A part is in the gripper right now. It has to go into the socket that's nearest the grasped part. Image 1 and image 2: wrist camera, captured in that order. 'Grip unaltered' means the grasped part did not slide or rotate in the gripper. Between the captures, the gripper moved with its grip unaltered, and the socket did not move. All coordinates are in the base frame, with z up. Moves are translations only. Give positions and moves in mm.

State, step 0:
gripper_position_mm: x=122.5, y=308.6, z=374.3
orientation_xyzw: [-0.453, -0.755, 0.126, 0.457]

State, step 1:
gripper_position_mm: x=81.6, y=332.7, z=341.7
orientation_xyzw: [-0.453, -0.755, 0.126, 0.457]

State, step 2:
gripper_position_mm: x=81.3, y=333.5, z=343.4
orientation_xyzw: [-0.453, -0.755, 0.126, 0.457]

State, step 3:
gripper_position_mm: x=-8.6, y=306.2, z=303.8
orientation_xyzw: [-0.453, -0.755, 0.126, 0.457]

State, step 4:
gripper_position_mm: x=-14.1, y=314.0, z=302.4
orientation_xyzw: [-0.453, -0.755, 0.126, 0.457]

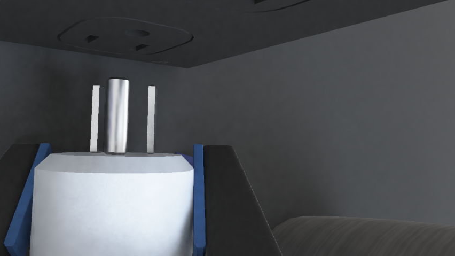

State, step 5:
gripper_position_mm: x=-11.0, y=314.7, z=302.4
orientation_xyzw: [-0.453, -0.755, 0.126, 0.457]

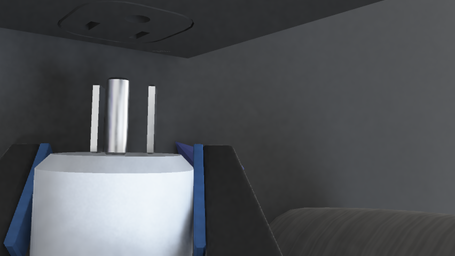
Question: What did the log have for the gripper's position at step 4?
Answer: x=-14.1, y=314.0, z=302.4
